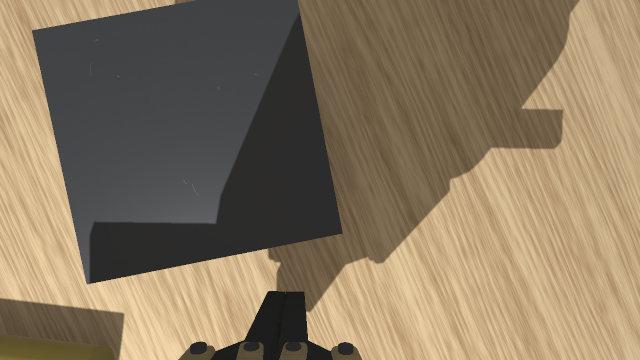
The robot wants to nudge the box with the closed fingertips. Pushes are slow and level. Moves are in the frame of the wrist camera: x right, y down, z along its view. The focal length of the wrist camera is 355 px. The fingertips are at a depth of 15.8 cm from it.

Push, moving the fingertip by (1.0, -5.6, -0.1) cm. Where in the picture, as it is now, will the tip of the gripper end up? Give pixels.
(307, 186)

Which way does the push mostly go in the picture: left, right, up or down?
up

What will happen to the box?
It slides, and turns counterclockwise by about 15° (seen from above).
